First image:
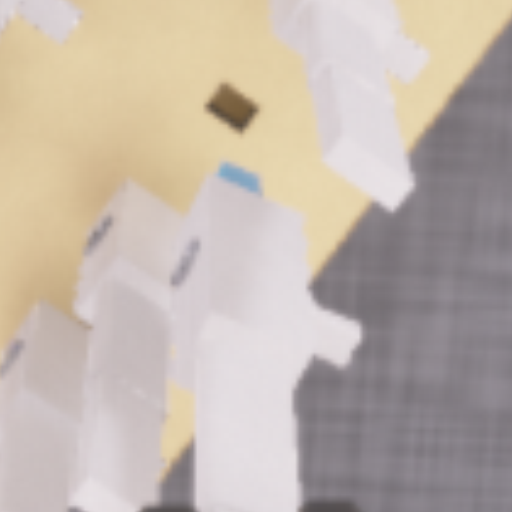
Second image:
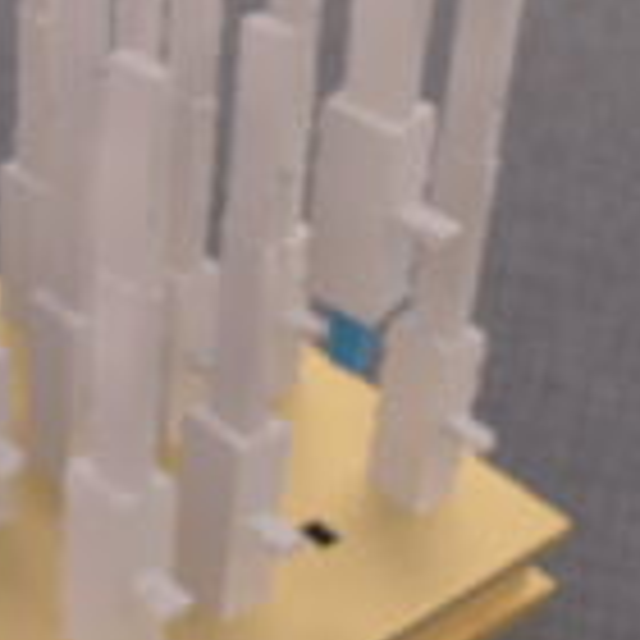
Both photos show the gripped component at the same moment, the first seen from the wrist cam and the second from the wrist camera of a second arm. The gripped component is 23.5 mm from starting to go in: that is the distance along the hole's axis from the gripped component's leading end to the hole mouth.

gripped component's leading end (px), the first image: (236, 178)
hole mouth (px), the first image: (232, 108)
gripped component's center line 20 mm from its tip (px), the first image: (240, 288)
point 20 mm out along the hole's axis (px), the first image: (233, 166)
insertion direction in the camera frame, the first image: [-0.03, -0.39, 0.92]
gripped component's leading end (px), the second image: (346, 363)
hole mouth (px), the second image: (319, 534)
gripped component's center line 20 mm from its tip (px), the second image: (366, 211)
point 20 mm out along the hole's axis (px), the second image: (340, 390)
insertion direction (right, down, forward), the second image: [-0.05, 0.78, 0.63]
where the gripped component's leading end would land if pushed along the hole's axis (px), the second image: (321, 535)
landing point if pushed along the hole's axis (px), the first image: (234, 109)
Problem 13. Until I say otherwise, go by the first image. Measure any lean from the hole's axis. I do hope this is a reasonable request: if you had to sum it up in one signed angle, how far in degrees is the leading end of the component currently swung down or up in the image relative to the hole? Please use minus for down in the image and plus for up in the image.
+9°
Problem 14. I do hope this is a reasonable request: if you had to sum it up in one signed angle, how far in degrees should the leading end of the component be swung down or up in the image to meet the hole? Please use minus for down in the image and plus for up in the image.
-9°
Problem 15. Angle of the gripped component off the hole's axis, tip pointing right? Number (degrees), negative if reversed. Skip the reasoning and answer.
0
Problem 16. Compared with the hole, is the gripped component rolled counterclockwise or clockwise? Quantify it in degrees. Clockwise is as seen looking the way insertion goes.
Hard to tell from this view: somewhere between 9 deg clockwise and 22 deg counterclockwise. I'd look again from closer, or from another side.
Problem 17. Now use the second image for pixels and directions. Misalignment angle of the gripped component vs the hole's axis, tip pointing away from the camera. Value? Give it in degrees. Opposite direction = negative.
+9
